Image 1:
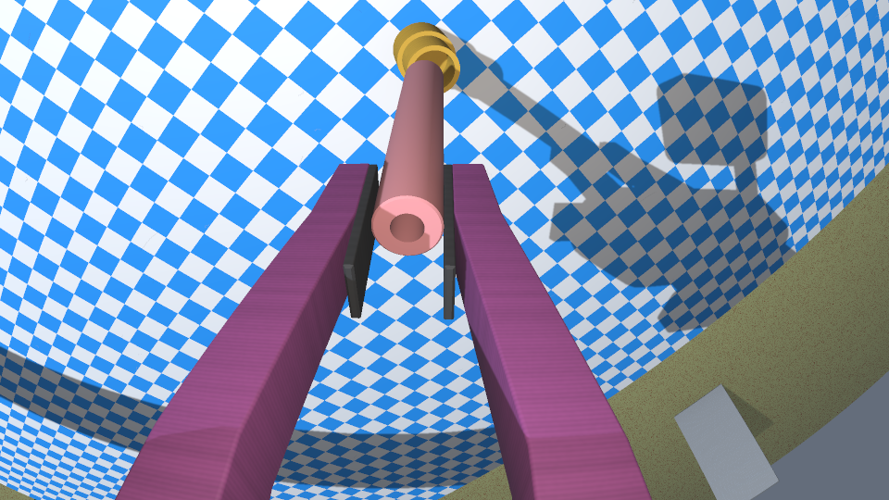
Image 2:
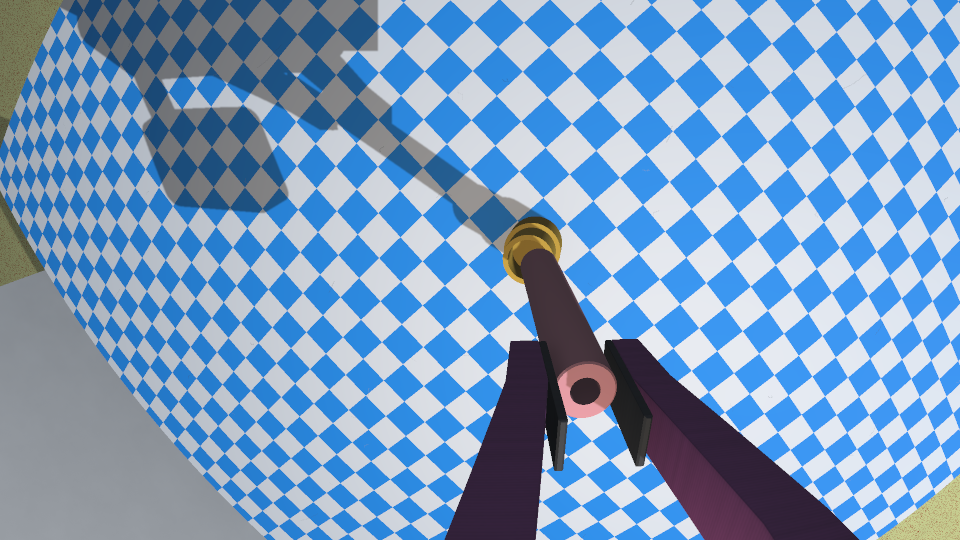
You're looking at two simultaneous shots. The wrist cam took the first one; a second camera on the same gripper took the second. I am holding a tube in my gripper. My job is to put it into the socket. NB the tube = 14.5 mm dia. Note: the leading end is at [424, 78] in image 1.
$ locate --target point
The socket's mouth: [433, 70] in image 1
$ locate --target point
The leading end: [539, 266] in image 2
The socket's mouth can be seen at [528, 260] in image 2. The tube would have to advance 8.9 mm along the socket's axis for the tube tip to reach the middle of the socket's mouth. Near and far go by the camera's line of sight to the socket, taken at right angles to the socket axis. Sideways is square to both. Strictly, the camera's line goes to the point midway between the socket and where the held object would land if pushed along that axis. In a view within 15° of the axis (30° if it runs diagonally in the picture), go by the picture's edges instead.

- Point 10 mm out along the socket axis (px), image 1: [438, 78]
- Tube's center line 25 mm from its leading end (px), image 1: [421, 100]
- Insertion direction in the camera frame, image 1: [-0.19, -0.61, 0.77]
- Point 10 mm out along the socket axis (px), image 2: [525, 266]
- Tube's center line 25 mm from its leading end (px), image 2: [546, 286]
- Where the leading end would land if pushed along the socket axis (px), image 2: [540, 260]
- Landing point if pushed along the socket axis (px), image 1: [420, 71]
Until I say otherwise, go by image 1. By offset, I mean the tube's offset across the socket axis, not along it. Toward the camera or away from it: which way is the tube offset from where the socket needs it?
Toward
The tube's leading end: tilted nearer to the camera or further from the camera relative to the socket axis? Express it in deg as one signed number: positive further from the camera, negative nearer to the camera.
6.2
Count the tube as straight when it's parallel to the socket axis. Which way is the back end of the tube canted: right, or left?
It's canted left.
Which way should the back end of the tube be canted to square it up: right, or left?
It should be canted right.
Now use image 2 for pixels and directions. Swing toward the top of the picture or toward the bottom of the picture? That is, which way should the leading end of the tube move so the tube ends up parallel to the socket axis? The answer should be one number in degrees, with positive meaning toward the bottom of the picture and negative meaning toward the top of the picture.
1.3
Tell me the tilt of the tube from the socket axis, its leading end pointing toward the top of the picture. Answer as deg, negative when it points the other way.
1.3
